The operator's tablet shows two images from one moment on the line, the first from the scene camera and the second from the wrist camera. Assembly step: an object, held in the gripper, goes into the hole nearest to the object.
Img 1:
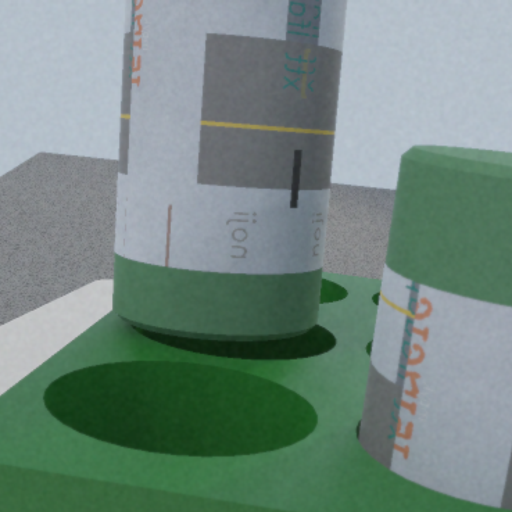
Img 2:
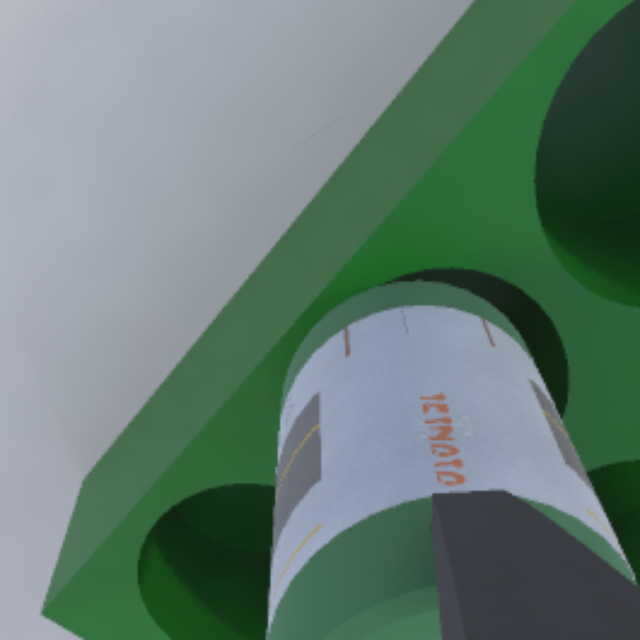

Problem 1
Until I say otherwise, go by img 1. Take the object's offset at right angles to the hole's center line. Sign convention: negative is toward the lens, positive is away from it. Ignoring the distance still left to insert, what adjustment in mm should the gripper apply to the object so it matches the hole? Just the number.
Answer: 4
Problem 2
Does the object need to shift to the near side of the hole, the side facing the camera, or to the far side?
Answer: far
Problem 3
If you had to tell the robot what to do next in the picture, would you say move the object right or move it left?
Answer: I'd say move it right.
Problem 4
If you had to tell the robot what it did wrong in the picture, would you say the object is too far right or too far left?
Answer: I'd say it's too far left.
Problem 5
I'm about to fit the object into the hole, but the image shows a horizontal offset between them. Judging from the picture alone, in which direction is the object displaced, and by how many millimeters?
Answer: Left, 6 mm.
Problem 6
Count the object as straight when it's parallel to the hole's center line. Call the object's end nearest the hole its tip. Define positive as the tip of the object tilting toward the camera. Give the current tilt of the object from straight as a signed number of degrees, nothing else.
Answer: 3
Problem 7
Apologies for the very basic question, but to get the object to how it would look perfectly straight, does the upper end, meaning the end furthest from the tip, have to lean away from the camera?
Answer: No
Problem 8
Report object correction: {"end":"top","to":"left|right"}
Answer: {"end":"top","to":"right"}
